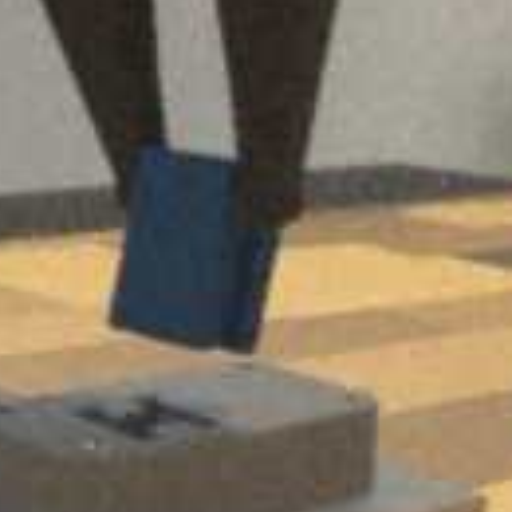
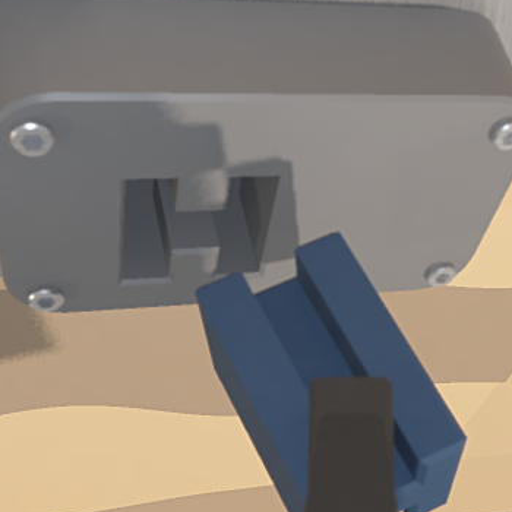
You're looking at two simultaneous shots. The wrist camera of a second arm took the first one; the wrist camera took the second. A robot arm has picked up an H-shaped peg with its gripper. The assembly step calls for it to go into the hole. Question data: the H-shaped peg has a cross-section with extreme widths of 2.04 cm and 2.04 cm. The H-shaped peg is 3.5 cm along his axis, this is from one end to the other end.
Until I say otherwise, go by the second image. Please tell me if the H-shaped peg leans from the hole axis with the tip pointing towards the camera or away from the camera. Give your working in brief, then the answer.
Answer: If it were straight, the H-shaped peg would be seen about 55° from end-on
It's seen about 59° from end-on
Its rear end leans 59 - 55 = 4° away from the camera, so its tip points towards the camera
Answer: towards
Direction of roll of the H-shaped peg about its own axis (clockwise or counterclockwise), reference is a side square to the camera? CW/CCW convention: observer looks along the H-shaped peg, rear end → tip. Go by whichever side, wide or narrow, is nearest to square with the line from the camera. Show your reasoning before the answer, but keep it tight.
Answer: Across its tip, its midline runs from (207, 325) to (331, 273)
Square to the camera, that would run from (211, 332) to (329, 266)
So it's rolled about 12° clockwise
Answer: clockwise
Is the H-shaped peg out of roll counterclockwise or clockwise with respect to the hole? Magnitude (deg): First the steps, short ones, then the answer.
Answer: Across its tip, its midline runs from (207, 325) to (331, 273)
Matched to the hole, that would run from (207, 316) to (329, 282)
So it's rolled about 13° counterclockwise
Answer: counterclockwise, 13°
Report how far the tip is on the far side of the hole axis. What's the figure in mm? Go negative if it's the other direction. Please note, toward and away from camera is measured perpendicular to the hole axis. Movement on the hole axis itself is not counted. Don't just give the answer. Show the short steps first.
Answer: The second image: tip at (270, 299), hole at (198, 233)
The first image: tip at (180, 341), hole at (151, 416)
Let g be the gap along the axis, d the offset away from the second image's camera, and s the offset to the right in the second image
s ≈ 7.6 mm
In the second image it looks 10.6 mm out along the axis: 0.77 g + 0.64 d - 0.02 s = 10.6
In the first image it looks 14.2 mm out along the axis: 0.96 g - 0.16 d + 0.23 s = 14.2
Solving: g = 13.1 mm, d = 1.0 mm
Answer: 1.0
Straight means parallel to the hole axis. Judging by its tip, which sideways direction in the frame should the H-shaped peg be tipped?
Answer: Right
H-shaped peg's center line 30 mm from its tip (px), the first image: (213, 183)
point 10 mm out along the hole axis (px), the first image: (152, 364)
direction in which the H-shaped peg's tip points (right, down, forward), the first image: [-0.19, 0.98, 0.10]
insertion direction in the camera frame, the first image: [0.00, 0.97, 0.24]
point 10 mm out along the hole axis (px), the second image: (211, 288)
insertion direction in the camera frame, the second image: [-0.25, -0.86, 0.45]
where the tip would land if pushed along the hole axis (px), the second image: (251, 226)
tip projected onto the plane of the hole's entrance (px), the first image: (178, 409)
